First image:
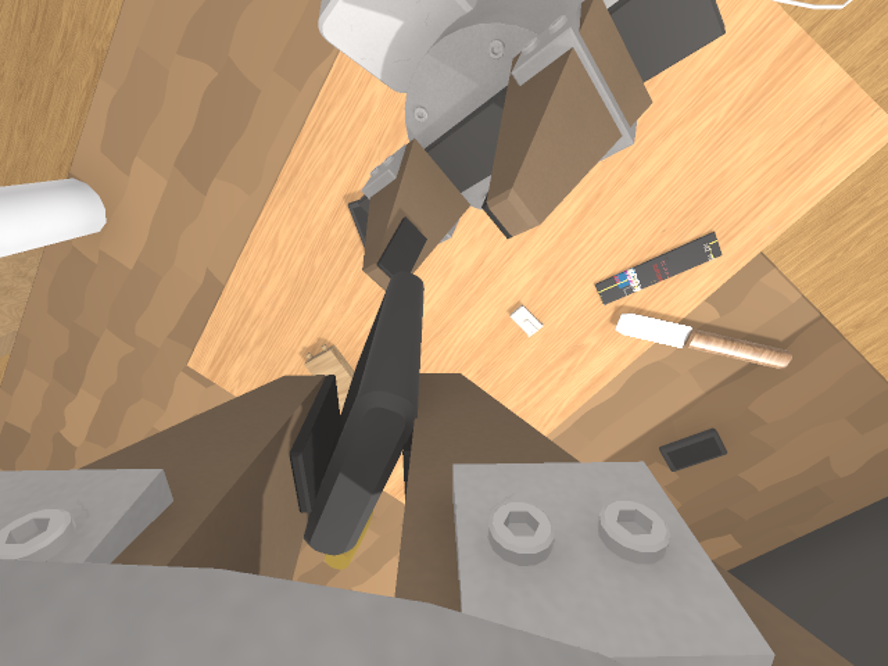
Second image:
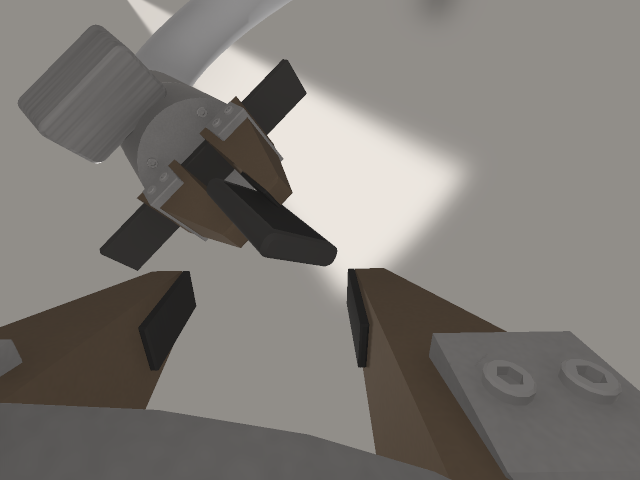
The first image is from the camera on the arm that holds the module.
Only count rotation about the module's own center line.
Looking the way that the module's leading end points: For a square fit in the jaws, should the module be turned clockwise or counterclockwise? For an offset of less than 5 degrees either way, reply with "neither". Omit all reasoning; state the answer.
Counterclockwise
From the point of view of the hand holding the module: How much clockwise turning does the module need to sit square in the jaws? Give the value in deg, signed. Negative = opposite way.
-24
